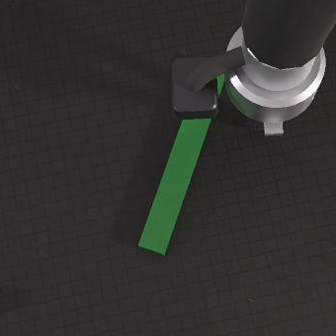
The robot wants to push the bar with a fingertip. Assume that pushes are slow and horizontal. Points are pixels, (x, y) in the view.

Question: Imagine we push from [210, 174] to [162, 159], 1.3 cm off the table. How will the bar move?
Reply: It slides, and turns clockwise by about 20° (seen from above).

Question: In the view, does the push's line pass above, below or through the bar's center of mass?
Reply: Below it

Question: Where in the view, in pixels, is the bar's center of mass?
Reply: [184, 154]
